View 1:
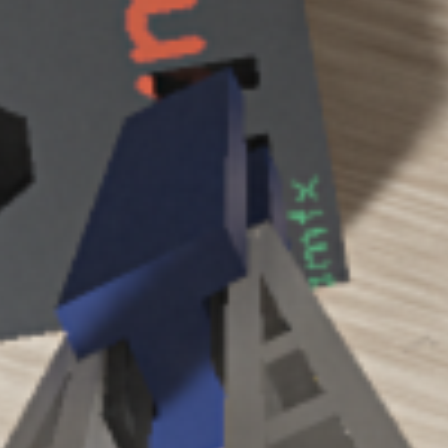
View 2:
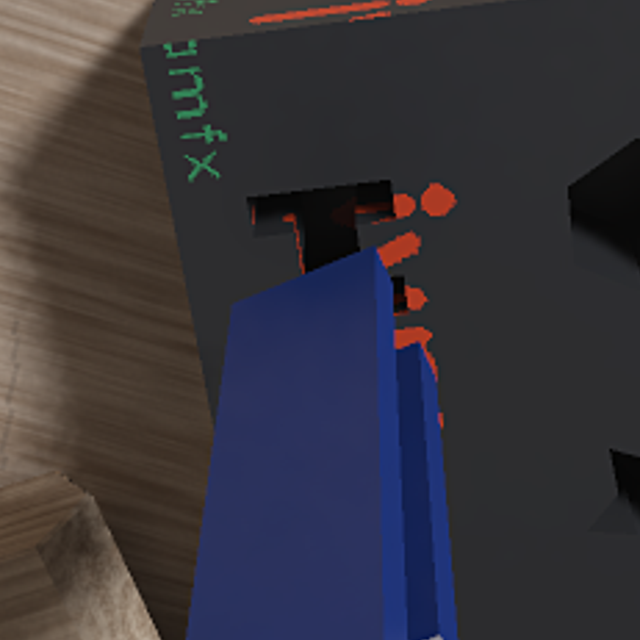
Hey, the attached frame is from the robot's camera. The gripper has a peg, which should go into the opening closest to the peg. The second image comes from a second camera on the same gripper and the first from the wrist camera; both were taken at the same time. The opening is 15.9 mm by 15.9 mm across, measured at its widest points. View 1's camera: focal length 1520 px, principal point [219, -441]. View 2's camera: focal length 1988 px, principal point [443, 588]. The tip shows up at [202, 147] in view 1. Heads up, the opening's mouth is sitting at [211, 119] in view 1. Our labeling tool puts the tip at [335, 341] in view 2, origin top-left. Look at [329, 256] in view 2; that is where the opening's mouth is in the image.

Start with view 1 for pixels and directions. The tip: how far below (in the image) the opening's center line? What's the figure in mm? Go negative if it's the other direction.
0
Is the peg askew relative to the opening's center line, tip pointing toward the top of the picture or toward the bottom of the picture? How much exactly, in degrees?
0°
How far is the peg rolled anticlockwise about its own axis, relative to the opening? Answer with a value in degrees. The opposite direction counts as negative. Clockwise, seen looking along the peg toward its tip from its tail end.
+16
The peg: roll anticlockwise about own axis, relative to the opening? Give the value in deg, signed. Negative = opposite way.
+16
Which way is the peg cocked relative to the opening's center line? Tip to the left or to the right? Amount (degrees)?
0°
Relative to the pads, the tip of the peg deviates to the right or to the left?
Left
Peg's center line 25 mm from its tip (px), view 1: [197, 194]
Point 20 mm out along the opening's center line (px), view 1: [208, 148]
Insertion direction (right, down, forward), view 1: [0.02, 0.17, 0.99]
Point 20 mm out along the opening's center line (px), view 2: [327, 329]
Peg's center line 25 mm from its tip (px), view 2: [332, 451]
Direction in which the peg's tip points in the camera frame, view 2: [-0.04, -0.51, 0.86]
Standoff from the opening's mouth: 22 mm
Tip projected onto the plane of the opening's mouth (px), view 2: [336, 260]
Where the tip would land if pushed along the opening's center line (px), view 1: [206, 115]
